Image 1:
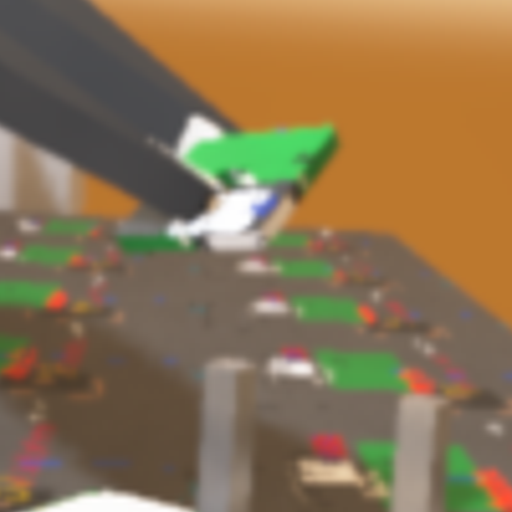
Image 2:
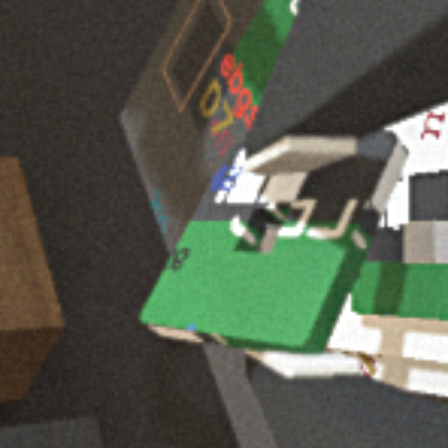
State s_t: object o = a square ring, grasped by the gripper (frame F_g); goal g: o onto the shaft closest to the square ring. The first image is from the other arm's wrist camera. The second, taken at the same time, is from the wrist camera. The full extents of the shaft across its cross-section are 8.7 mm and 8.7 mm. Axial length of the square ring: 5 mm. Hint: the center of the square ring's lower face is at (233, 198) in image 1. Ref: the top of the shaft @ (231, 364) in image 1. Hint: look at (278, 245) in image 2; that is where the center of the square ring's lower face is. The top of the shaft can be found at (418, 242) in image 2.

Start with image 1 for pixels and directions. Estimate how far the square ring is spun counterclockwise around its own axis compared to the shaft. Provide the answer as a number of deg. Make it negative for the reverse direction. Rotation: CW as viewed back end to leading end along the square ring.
0.0
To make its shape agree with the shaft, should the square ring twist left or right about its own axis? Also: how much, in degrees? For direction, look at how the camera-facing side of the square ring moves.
0.0°
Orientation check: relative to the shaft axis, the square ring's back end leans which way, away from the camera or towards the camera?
Towards
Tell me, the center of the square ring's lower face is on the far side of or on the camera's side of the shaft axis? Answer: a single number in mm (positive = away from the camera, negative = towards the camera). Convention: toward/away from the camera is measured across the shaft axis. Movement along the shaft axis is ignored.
2.2
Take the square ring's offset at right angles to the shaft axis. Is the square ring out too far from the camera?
Yes
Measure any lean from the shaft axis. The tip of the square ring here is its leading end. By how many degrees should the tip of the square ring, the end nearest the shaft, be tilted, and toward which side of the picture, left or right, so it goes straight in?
25.3° to the left
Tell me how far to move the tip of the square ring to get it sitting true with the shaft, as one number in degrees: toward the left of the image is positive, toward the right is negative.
25.3°
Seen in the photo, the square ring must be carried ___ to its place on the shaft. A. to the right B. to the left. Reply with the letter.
A
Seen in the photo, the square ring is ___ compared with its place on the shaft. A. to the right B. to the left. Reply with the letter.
B
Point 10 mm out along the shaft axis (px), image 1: (234, 321)
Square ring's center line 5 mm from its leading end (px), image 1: (225, 180)
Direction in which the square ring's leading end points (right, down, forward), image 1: [0.34, 0.80, 0.50]
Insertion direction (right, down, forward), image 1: [-0.07, 0.99, 0.12]
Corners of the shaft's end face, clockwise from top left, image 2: (403, 221), (434, 220), (435, 263), (403, 263)
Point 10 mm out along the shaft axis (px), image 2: (383, 242)
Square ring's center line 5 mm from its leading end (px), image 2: (261, 230)
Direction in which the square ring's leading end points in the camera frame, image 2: [0.59, 0.54, 0.60]
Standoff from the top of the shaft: 38.4 mm
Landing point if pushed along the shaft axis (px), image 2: (429, 246)
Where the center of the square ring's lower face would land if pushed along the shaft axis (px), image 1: (223, 361)
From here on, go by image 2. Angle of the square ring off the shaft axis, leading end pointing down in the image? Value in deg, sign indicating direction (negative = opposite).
33.1
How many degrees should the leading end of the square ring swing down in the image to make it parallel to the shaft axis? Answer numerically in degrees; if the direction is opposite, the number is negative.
-33.1
